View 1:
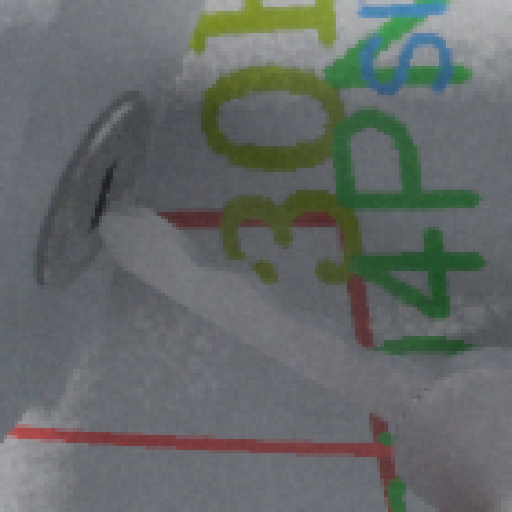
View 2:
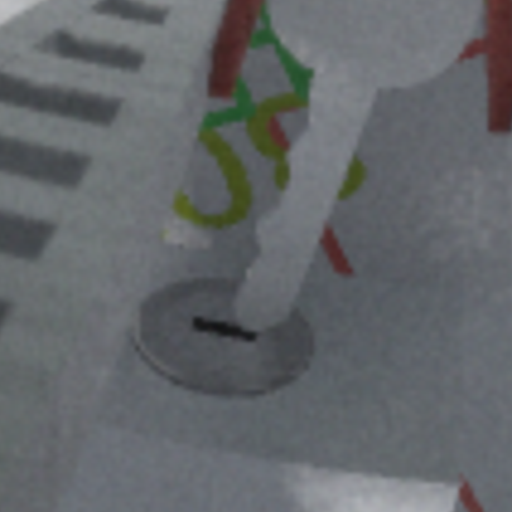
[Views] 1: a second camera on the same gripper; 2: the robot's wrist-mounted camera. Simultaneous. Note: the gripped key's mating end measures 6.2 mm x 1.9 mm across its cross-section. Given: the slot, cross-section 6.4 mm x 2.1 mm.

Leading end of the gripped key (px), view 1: (105, 214)
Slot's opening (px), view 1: (102, 196)
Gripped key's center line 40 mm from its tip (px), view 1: (495, 441)
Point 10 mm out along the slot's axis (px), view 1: (206, 250)
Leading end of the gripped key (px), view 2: (249, 324)
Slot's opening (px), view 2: (224, 329)
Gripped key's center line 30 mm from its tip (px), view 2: (341, 85)
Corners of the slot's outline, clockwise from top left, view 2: (194, 316), (258, 329), (255, 342), (190, 329)
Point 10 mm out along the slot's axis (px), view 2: (237, 257)
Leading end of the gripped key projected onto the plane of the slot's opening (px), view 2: (249, 327)
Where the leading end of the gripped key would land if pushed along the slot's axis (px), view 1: (102, 212)

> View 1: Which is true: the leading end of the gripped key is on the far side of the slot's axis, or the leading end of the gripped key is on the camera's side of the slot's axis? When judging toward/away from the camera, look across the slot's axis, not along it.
Far side

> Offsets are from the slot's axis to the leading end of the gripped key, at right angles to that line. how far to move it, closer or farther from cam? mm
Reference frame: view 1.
closer, 2.2 mm

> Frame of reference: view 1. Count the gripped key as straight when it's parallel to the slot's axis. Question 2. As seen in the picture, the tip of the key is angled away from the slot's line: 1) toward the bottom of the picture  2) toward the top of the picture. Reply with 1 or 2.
2

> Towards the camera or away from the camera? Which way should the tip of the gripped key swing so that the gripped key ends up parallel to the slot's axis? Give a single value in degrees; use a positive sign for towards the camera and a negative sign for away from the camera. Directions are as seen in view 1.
-8

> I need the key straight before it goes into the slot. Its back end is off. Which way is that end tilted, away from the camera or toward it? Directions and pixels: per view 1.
Away from the camera.

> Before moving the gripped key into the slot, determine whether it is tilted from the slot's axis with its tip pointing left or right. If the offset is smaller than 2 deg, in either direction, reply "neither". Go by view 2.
Left

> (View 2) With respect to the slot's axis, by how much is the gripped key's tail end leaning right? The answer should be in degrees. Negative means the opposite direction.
8
